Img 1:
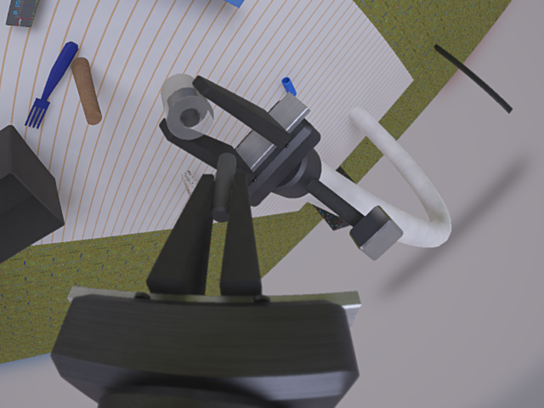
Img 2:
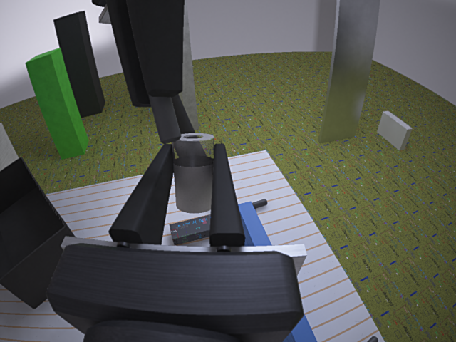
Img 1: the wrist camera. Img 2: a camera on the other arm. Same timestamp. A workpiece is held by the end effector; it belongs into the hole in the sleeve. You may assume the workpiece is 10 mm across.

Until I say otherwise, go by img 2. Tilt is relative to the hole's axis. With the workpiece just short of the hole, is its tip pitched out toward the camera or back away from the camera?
Out toward the camera
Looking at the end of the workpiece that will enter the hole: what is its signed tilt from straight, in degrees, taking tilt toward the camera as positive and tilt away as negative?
14.7°
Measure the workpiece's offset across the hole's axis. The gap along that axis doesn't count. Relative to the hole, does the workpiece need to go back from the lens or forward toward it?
Back from the lens, 29.3 mm.
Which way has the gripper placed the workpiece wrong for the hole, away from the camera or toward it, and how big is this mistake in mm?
Toward the camera, 29.3 mm.
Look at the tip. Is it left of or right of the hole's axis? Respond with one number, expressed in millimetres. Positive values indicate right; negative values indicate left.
-11.1
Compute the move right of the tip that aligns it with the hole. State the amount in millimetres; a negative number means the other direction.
11.1
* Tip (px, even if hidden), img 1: [227, 158]
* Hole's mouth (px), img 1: [190, 118]
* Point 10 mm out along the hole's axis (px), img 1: [193, 126]
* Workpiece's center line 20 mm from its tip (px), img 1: [224, 182]
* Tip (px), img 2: [171, 141]
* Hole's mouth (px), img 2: [193, 136]
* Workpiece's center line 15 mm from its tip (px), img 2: [163, 110]
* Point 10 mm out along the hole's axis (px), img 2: [192, 119]
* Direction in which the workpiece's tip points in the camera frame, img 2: [0.27, 0.96, 0.07]
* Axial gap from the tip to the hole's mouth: 3.6 mm
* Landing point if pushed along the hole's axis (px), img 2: [172, 149]
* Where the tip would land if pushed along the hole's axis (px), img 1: [225, 155]
